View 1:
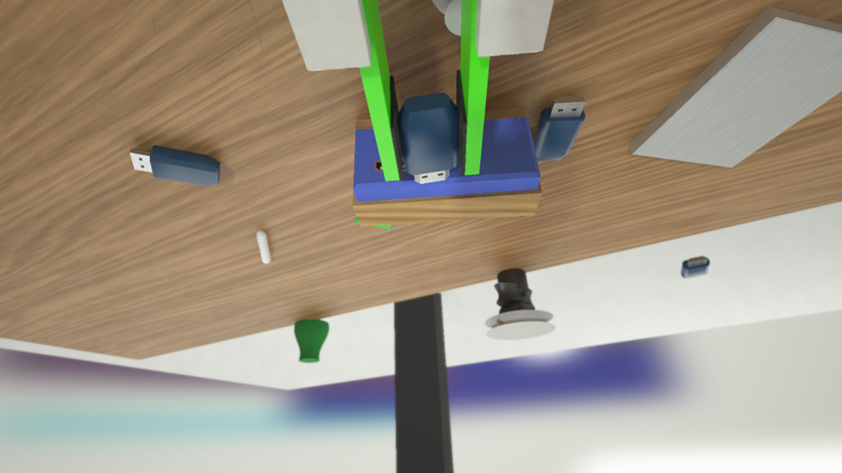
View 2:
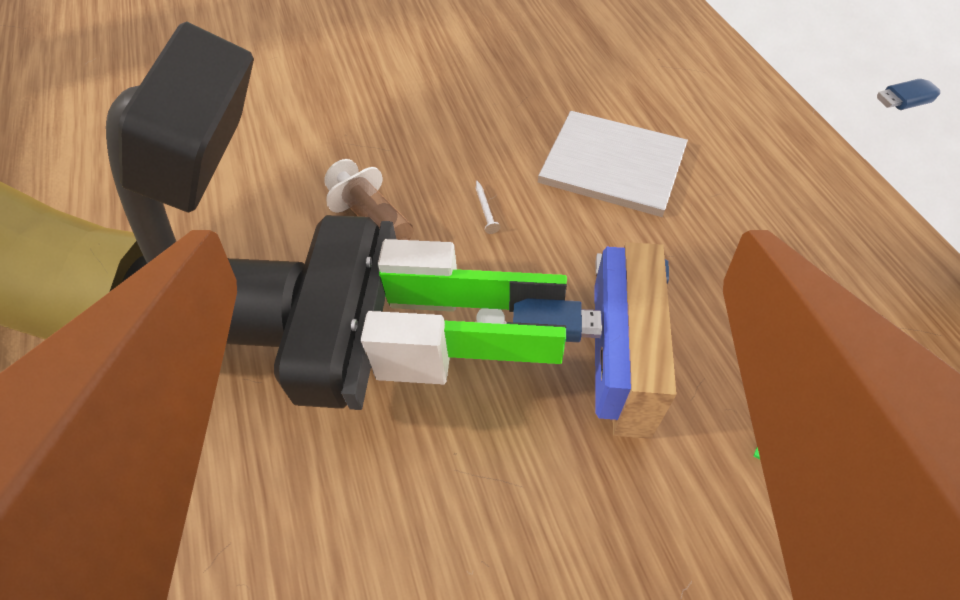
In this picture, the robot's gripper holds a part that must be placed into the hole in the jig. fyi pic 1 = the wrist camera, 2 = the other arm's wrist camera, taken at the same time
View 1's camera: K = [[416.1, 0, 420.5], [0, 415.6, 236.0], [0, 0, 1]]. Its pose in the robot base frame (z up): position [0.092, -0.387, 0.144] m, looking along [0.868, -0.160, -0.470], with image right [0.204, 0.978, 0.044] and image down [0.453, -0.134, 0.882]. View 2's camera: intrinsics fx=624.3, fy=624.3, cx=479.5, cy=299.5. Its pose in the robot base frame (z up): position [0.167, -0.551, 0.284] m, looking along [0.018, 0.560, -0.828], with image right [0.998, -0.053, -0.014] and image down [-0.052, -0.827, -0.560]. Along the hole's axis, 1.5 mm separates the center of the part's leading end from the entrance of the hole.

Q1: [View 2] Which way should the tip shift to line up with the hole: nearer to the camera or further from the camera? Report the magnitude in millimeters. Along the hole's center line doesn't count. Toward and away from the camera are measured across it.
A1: nearer, 0.7 mm
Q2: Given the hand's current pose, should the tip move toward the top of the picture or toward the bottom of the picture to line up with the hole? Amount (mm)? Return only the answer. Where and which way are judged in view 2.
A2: down, 17.7 mm
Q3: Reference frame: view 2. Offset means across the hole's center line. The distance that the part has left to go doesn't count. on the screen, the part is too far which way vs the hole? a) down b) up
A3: b
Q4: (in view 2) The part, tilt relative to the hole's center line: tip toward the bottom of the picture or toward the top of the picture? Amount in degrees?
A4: up, 1 degree
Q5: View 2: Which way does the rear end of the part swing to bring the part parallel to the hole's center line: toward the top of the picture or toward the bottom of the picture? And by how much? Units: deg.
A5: up, 1 degree
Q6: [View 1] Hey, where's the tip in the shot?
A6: [432, 177]
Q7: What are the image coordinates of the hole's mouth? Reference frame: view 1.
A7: [393, 165]
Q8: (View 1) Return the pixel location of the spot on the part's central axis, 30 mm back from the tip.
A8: [428, 123]
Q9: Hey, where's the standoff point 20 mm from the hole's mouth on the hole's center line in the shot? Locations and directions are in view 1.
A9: [387, 132]
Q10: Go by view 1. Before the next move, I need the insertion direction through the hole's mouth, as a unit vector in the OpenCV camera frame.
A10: [0.06, 0.47, 0.88]
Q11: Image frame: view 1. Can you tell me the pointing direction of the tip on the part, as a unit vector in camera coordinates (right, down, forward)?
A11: [0.07, 0.48, 0.87]
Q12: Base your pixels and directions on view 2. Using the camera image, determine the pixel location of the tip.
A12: [600, 322]
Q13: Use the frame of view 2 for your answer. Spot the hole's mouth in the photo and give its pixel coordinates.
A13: [601, 362]
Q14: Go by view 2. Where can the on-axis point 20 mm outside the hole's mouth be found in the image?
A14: [556, 359]
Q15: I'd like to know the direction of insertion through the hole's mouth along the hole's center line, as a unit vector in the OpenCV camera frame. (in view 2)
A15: [1.00, 0.07, -0.07]
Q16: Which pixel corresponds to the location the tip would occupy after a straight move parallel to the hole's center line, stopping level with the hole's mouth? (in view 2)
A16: [604, 323]
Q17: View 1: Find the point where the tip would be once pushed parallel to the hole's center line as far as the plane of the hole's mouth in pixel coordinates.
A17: [432, 179]
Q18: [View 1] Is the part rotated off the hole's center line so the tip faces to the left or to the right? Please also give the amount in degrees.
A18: 0 degrees
